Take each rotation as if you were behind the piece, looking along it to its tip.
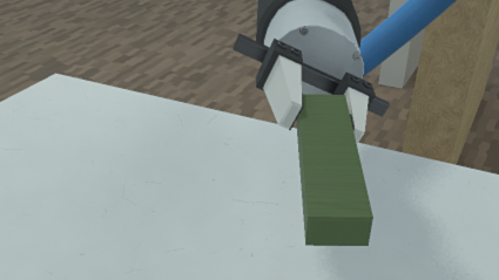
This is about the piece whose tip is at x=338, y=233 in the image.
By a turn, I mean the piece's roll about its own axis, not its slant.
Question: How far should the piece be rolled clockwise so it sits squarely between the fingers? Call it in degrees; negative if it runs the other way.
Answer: -24
